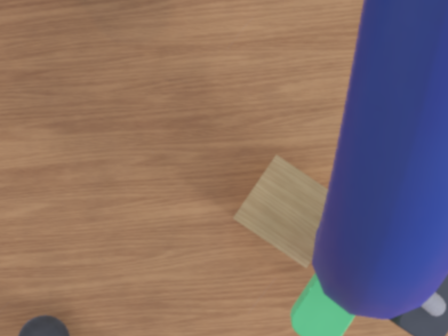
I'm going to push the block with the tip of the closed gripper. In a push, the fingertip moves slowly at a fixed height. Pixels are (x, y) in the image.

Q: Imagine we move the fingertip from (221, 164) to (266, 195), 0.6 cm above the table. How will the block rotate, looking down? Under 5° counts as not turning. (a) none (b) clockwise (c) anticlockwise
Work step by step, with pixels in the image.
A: In the image, it goes mostly right.
The center of mass is at (290, 212).
The push's line passes through the center of mass.
Pushing right, through the center of mass, slides it with almost no turn.
Answer: a
